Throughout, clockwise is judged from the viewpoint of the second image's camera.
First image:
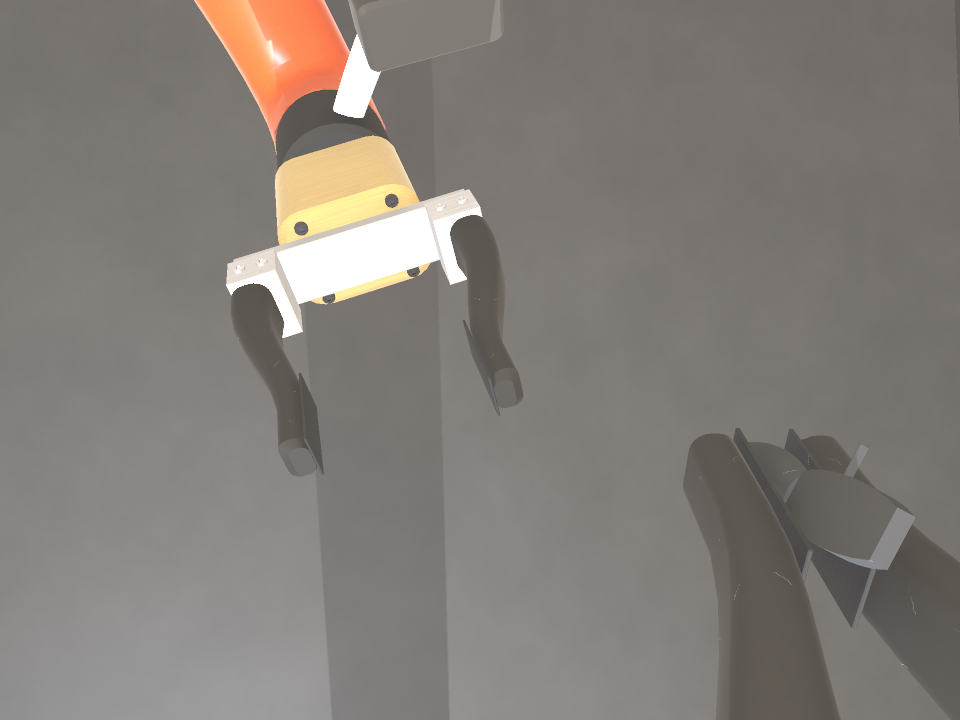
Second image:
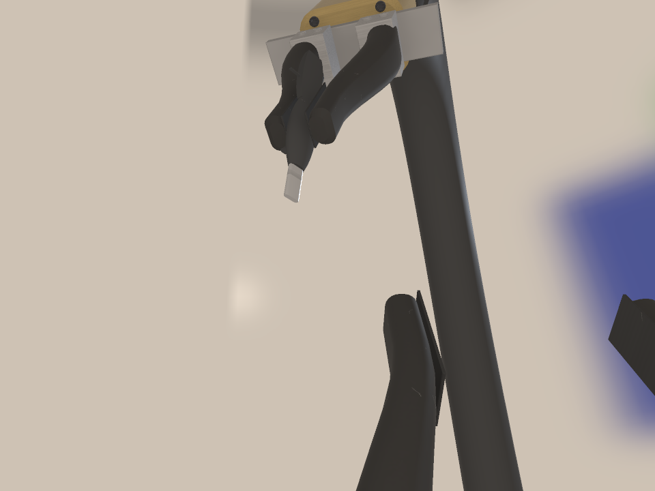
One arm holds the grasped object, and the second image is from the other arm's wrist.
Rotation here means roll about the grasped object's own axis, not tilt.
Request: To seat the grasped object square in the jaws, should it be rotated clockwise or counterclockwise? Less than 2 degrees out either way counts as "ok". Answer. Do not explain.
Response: clockwise

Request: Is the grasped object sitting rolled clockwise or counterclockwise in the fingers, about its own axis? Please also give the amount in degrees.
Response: 26 degrees counterclockwise
